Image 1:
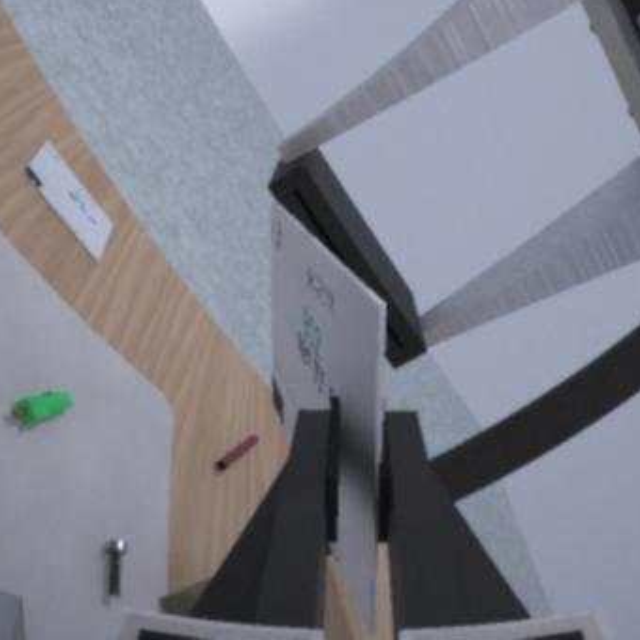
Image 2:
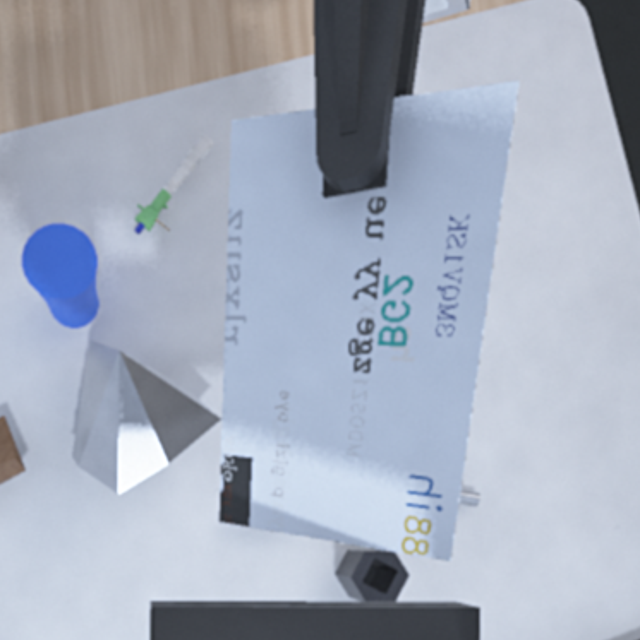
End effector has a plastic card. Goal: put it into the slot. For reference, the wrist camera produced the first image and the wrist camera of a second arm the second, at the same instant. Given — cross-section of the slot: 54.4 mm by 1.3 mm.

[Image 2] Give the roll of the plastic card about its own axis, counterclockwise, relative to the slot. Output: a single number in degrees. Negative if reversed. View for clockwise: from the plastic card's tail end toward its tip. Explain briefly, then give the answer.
Across its tip, its midline runs from (224, 522) to (443, 560)
Matched to the slot, that would run from (212, 540) to (435, 539)
So it's rolled about 34° clockwise
Answer: -34
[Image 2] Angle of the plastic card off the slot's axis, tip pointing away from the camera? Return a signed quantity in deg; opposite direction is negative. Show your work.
If it were straight, the plastic card would be seen about 89° from end-on
It's seen about 73° from end-on
Its tail end leans 89 - 73 = 16° closer to the camera, so its tip points farther from the camera
Answer: 16
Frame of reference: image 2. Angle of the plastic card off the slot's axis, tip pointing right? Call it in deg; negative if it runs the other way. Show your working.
Tip at (325, 540)
50 mm back along its center line: (345, 305)
If it were straight, that would be at (329, 317)
The difference has a component of 14.3 px right
At about 4.79 px/mm, that's 14.3 / 4.79 = 3.0 mm
Its tail end leans asin(3.0 / 50) = 3° that way, so its tip points left
Answer: -3
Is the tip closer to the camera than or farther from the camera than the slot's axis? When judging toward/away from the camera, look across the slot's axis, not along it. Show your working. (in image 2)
Image 2: tip at (325, 540), slot at (312, 604)
Image 1: tip at (272, 304), slot at (350, 274)
Let g be the gap along the axis, d the offset away from image 2's camera, and s the offset to the right in image 2
s ≈ 2.6 mm
In image 2 it looks 14.5 mm out along the axis: 0.99 g + 0.11 d = 14.5
In image 1 it looks -19.6 mm across the axis (right is positive): -0.97 d - 0.26 s = -19.6
Solving: g = 12.5 mm, d = 19.5 mm
Answer: Farther
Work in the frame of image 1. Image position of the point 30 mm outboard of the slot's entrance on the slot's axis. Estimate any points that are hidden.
(352, 327)
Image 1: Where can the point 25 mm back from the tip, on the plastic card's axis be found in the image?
(290, 339)
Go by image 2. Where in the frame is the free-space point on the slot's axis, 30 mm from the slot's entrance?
(314, 452)
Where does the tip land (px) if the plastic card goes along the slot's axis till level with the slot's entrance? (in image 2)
(324, 595)
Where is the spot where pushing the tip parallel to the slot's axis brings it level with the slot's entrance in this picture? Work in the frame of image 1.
(277, 284)
